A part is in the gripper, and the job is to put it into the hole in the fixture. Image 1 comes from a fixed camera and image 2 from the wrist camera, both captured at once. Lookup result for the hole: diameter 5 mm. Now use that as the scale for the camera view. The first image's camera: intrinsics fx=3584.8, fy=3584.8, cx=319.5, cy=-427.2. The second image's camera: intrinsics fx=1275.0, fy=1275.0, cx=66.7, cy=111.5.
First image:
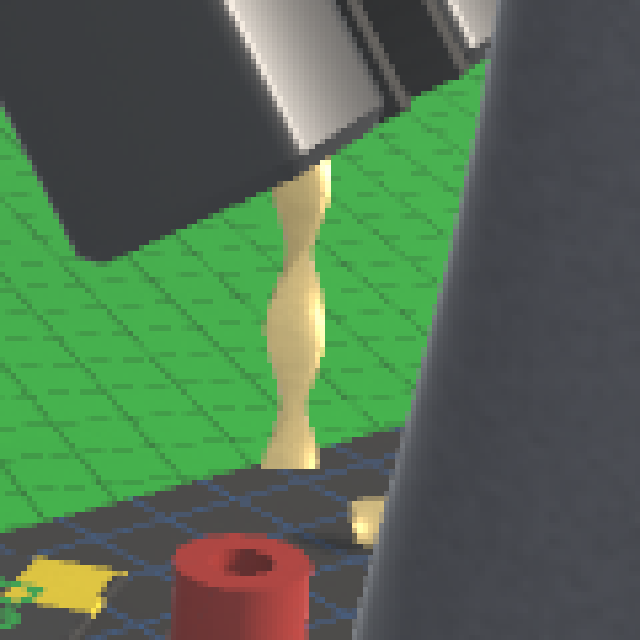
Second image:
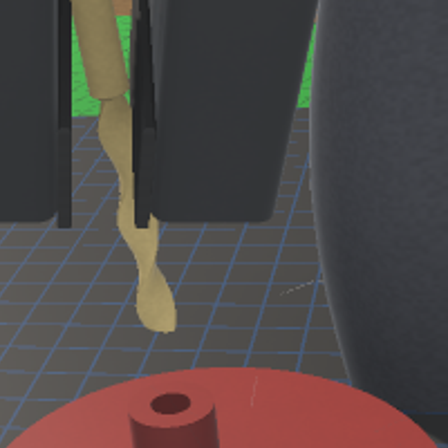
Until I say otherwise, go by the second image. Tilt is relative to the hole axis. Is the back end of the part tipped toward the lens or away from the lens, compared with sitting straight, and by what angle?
Toward the lens, 4°
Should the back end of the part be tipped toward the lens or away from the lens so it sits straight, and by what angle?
Away from the lens, 4°
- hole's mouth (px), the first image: [242, 561]
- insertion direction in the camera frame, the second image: [0.13, 0.95, 0.29]
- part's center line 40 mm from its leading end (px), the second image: [95, 21]
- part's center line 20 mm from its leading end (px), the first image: [300, 207]
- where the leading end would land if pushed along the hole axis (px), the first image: [283, 573]
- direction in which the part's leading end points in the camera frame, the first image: [-0.04, 1.00, 0.03]
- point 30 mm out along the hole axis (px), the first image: [264, 188]
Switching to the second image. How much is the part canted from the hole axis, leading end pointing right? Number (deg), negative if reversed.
4
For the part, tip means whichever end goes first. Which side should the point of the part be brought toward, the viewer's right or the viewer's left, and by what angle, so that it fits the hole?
The viewer's left, 4°
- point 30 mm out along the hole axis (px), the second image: [143, 174]
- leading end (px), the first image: [290, 466]
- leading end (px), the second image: [159, 326]
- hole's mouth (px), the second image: [170, 403]
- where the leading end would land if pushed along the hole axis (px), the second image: [166, 388]
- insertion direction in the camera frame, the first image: [-0.06, 0.99, 0.13]
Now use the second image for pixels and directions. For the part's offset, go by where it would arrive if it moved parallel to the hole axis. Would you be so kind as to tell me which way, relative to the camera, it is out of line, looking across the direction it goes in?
Away from the camera
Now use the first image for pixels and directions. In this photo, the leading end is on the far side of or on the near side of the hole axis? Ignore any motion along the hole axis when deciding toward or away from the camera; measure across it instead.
near side
